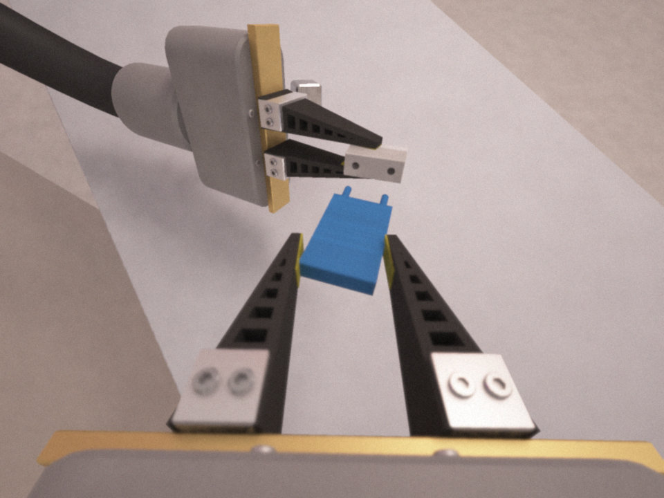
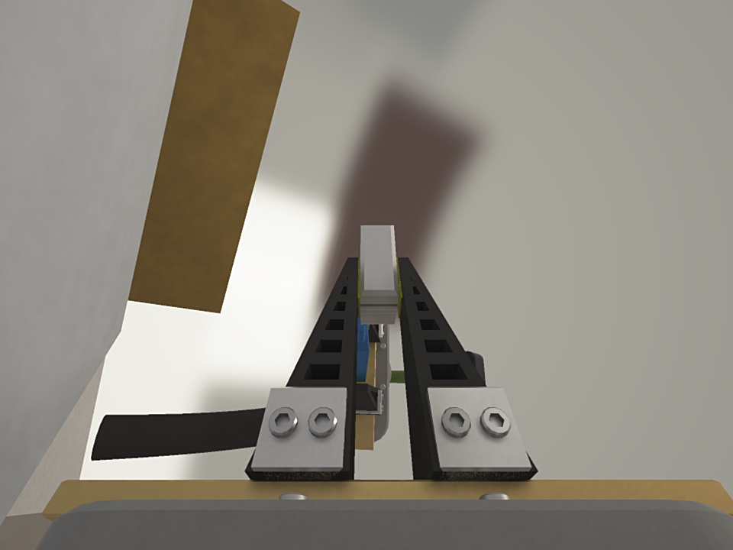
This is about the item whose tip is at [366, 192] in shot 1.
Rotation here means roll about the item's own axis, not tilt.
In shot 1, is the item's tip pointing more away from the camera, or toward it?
Away

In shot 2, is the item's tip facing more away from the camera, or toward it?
Toward

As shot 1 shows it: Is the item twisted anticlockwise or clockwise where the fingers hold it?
Clockwise

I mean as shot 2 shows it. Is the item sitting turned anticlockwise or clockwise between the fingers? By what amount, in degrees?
Anticlockwise, 5°
